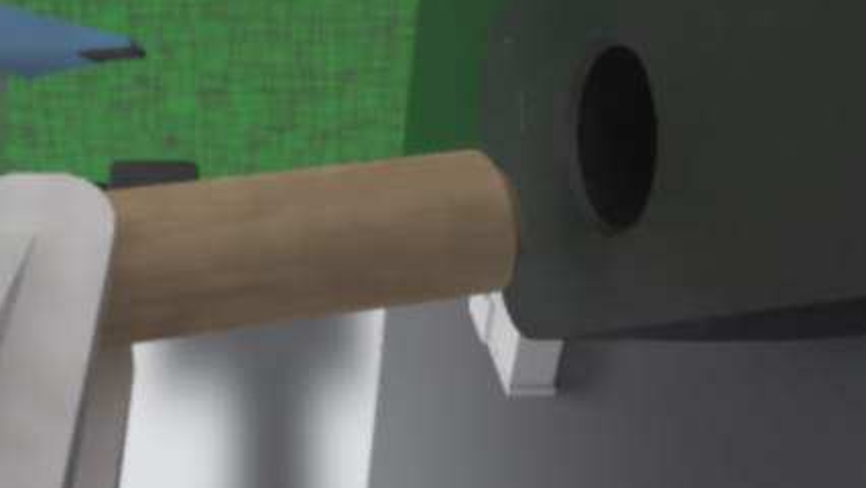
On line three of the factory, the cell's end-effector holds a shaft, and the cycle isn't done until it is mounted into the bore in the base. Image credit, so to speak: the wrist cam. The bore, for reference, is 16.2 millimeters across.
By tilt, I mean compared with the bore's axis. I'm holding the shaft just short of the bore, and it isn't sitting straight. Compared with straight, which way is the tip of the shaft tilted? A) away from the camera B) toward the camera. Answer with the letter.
A
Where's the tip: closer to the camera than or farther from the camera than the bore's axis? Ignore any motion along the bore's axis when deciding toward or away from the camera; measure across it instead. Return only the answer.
Farther
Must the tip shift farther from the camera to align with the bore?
No
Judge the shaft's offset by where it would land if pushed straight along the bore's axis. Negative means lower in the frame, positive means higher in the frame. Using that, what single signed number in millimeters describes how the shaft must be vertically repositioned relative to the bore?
+7.8 mm
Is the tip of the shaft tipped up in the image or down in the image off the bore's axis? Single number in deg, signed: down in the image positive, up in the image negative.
-7
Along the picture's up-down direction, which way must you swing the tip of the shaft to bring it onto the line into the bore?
Downward
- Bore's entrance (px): (605, 136)
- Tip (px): (499, 218)
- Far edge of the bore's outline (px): (568, 141)
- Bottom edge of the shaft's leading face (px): (506, 269)
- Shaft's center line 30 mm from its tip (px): (210, 255)
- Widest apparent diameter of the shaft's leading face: 104 px
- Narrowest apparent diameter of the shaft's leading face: 45 px
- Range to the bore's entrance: 7.6 cm
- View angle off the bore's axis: 66°
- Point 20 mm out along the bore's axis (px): (379, 136)
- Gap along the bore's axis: 0.0058 m
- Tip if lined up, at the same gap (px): (539, 136)
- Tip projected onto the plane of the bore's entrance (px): (555, 218)
